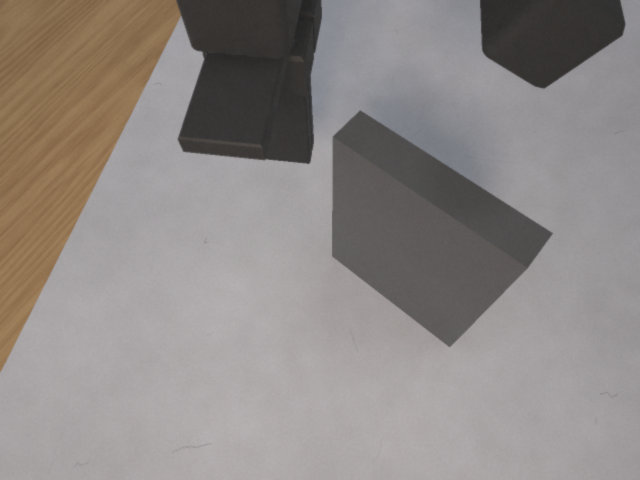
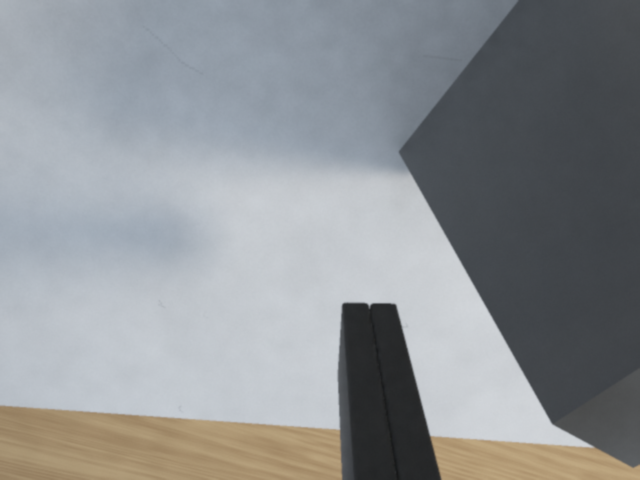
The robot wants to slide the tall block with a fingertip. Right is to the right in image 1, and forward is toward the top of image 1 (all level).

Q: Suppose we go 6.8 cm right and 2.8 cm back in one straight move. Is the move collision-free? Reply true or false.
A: false
